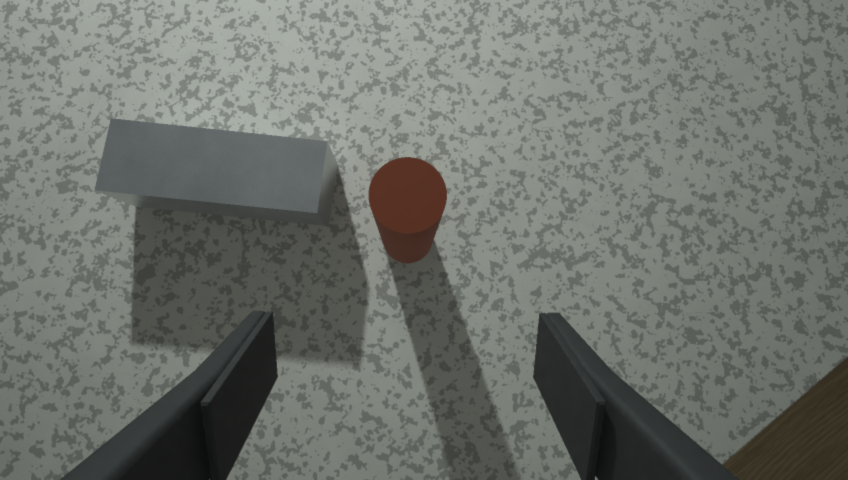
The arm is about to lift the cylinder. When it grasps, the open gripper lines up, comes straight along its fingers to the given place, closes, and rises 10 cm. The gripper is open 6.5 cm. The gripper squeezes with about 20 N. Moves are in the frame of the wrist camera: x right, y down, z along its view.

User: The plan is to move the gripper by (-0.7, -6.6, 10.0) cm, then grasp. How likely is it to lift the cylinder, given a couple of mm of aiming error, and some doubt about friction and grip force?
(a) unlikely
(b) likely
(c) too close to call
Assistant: c

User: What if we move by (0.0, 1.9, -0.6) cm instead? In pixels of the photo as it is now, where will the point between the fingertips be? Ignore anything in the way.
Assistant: (406, 430)

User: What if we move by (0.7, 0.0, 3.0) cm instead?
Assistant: (432, 323)

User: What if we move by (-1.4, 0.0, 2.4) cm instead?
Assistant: (362, 326)

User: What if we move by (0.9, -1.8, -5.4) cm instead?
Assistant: (462, 307)

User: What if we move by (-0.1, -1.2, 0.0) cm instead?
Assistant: (404, 298)

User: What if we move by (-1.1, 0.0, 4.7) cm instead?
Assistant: (380, 314)
